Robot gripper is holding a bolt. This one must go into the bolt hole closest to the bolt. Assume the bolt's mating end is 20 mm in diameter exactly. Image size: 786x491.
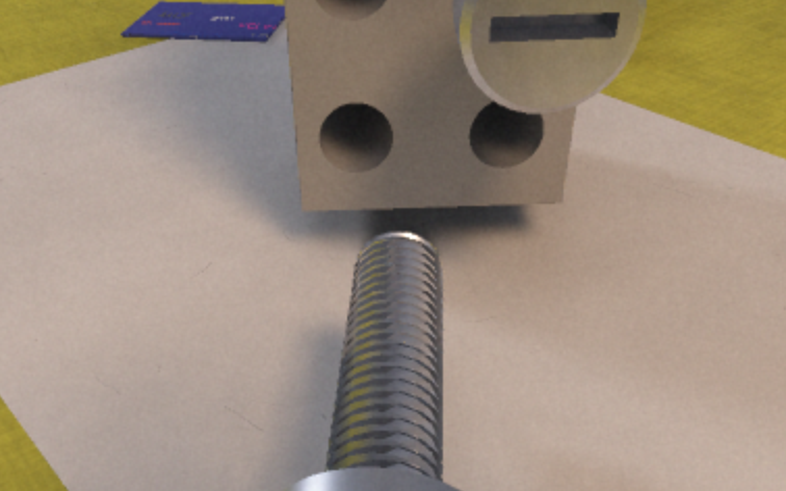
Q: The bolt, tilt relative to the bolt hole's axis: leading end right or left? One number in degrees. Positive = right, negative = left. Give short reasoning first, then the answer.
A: Leading end at [398, 267]
50 mm back along its center line: [387, 424]
If it were straight, that would be at [411, 423]
The difference has a component of 24.2 px left
At about 5.64 px/mm, that's 24.2 / 5.64 = 4.3 mm
Its rear end leans asin(4.3 / 50) = 5° that way, so its leading end points right
=> +5
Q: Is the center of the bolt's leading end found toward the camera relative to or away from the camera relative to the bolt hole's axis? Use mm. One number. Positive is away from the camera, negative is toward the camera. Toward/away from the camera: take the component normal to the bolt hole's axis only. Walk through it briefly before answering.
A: Leading end at [398, 267], bolt hole at [356, 138]
Gap along the axis ≈ 61.3 mm
Pushed straight in, it lands at [388, 145]
Its miss has a component of 9.0 px away from the camera
Scale that way ≈ 3.41 px/mm
Offset = 9.0 / 3.41 = 2.6 mm
=> +2.6
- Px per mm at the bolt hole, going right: 3.6
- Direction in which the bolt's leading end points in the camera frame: [0.09, -0.67, 0.74]
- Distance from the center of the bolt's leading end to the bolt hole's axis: 9.4 mm
